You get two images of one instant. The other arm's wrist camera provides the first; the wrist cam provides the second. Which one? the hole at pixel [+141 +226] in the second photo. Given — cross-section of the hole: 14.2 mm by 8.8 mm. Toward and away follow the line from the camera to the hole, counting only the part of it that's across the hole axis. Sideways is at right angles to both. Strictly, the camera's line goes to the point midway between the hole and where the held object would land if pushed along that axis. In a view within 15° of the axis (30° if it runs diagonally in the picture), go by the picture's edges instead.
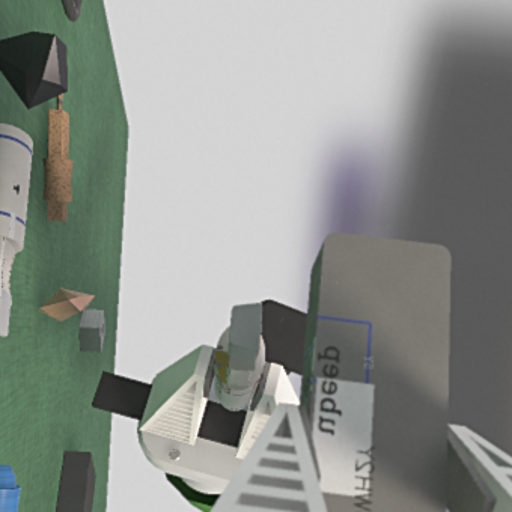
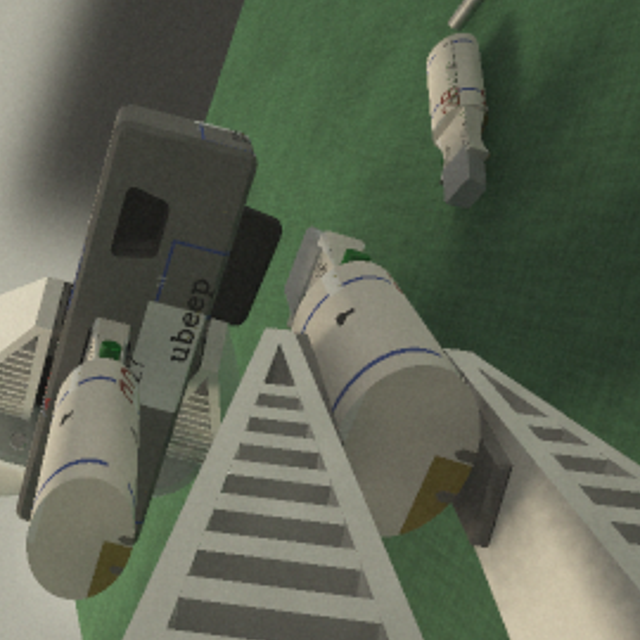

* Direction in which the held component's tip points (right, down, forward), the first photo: [-0.03, -0.23, -0.97]

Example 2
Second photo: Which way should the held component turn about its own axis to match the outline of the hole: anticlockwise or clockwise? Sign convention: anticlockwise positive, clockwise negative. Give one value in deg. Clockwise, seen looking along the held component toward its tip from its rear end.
2
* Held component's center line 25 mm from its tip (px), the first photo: (241, 350)

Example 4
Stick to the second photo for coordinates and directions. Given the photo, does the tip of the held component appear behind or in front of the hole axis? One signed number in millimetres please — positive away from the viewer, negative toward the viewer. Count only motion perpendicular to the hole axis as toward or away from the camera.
9.8

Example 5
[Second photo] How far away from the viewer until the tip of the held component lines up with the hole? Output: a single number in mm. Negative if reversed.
-9.8
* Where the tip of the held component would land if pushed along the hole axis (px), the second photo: (308, 246)

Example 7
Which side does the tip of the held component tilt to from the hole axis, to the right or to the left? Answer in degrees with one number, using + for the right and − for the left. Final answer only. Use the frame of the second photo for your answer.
0
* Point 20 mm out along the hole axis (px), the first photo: (357, 368)

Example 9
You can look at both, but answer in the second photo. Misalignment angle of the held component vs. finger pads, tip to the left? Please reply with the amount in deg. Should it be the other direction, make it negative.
-1
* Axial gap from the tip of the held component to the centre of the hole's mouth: 9.8 mm
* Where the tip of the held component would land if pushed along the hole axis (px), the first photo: (249, 311)
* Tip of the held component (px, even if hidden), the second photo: (315, 265)
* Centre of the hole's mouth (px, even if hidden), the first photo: (380, 345)
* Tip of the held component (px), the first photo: (245, 325)

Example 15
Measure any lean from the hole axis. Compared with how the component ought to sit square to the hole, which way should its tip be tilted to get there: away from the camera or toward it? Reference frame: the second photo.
Toward it

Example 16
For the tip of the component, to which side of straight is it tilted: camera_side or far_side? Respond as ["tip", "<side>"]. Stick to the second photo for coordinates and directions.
["tip", "far_side"]
